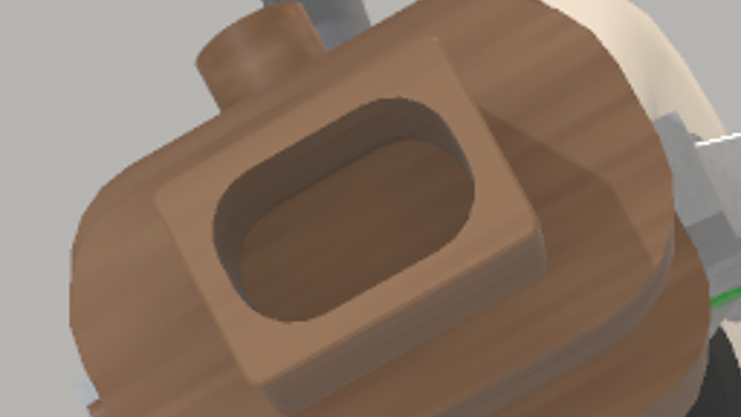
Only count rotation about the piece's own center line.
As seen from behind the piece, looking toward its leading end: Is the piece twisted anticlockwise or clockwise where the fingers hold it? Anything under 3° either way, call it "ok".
clockwise

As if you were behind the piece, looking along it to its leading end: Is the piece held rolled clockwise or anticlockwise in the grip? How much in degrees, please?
5° clockwise
